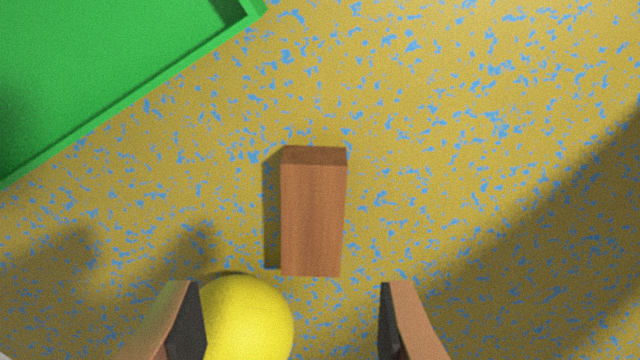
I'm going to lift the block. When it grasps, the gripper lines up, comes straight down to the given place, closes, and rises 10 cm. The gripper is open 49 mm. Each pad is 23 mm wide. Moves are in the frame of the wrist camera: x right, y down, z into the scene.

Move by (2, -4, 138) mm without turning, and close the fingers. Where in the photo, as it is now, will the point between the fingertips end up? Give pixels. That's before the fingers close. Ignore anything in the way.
(309, 237)

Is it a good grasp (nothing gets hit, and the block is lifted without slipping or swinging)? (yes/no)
no

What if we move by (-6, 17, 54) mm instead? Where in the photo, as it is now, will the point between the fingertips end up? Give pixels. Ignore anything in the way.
(284, 316)

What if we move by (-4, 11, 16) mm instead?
(282, 334)
